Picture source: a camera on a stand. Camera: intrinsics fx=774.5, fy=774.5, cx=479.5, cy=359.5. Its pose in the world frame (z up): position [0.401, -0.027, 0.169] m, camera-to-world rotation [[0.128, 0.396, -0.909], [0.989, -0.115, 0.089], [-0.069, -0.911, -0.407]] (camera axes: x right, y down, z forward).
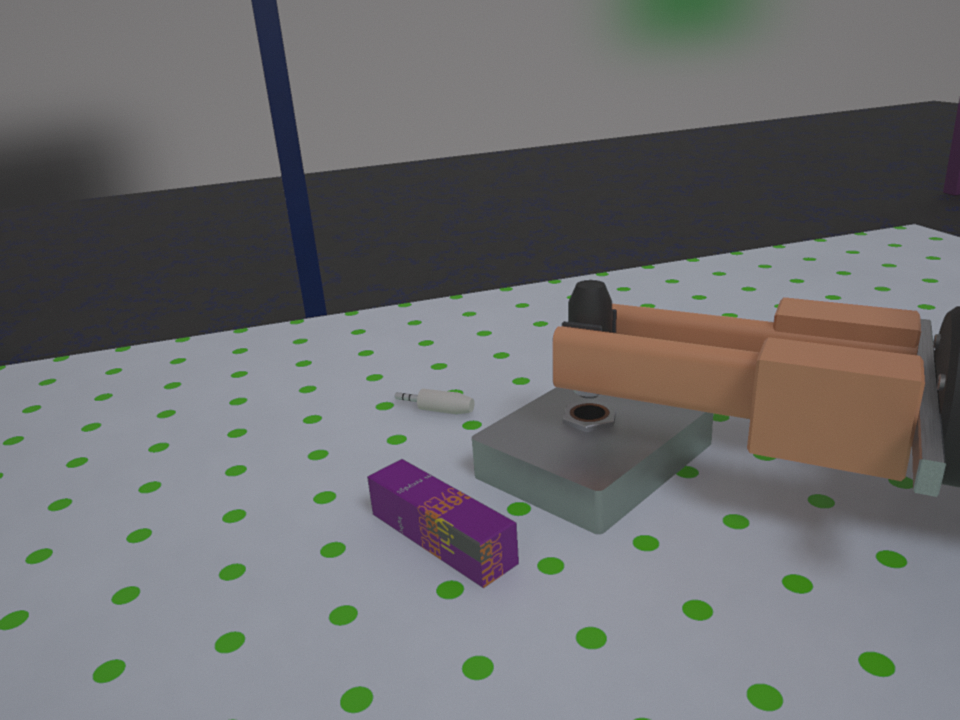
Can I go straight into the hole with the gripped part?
Yes. It's lined up and straight, so push it straight in.
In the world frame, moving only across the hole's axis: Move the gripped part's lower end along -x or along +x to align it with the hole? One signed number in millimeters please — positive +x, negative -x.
0.0
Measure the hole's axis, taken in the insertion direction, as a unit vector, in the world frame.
[0.00, 0.00, -1.00]
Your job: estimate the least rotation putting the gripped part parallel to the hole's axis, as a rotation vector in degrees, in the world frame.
[2, 0, 0]
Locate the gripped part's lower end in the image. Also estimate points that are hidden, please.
(589, 393)
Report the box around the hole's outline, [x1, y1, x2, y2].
[573, 405, 605, 420]
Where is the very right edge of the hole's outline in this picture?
(605, 412)
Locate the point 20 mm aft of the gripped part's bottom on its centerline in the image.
(589, 347)
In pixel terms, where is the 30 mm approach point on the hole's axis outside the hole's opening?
(588, 343)
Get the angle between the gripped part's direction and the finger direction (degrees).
90 degrees
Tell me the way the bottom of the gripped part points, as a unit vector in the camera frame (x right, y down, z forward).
[0.04, 0.91, 0.40]
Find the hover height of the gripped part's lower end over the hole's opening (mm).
8.4 mm
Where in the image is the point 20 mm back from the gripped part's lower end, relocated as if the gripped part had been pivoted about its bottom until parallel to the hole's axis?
(588, 347)
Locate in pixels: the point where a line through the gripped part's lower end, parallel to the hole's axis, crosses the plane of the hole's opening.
(589, 412)
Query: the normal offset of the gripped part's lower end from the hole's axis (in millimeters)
0.1 mm
